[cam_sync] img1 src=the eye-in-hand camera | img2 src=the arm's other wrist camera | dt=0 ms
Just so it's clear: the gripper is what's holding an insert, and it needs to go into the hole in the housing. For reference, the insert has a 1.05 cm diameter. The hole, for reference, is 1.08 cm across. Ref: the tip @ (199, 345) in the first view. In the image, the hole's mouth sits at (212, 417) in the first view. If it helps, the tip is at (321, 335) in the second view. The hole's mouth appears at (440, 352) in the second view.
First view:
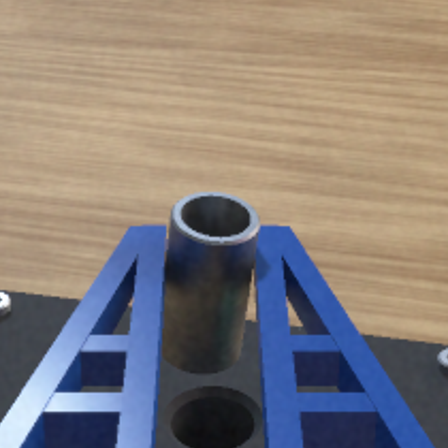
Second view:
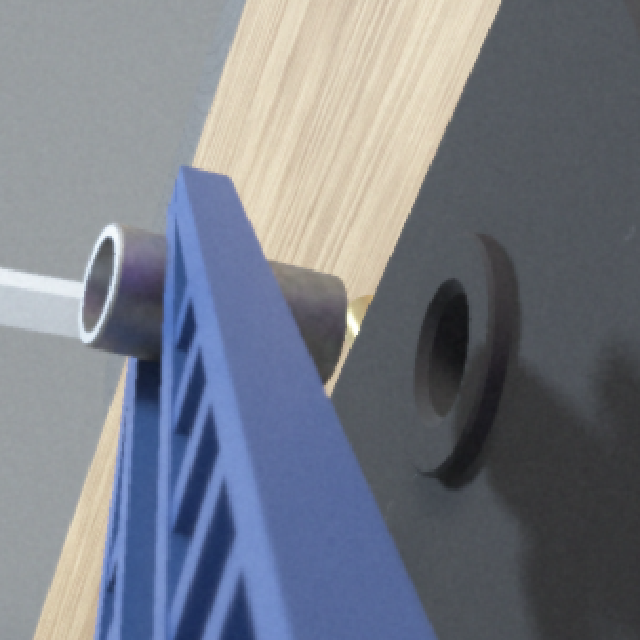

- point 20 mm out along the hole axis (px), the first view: (212, 289)
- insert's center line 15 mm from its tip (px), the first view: (211, 250)
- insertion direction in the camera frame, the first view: [0.00, 0.85, 0.53]
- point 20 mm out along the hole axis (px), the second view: (212, 313)
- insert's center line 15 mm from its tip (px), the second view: (156, 297)
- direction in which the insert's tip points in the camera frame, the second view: [0.93, 0.22, 0.29]
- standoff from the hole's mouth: 9.7 mm
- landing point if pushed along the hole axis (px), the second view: (428, 353)
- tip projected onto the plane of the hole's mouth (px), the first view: (199, 405)
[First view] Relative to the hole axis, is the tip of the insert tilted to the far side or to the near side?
far side
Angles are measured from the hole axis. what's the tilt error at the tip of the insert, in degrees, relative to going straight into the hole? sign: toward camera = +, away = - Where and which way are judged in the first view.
-4°
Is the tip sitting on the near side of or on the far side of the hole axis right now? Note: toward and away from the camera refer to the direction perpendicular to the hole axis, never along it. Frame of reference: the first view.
far side
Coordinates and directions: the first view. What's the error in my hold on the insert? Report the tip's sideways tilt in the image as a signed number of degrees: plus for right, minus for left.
-6°
